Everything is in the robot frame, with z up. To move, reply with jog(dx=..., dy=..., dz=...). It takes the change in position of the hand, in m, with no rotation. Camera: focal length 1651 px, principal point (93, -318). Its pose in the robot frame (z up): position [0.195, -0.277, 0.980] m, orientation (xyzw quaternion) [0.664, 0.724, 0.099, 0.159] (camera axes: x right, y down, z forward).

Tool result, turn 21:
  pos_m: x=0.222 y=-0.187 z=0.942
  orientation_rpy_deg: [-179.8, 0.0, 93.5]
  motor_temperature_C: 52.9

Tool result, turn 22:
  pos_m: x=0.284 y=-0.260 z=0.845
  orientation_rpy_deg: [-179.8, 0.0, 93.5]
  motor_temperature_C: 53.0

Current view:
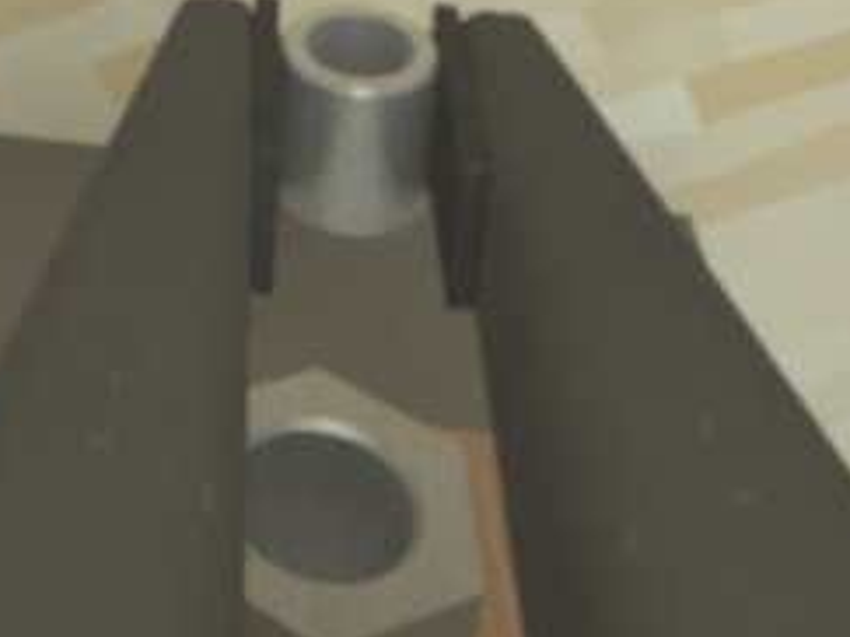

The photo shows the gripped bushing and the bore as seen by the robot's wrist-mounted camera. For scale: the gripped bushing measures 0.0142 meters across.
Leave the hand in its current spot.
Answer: jog(dx=0.000, dy=0.000, dz=0.000)
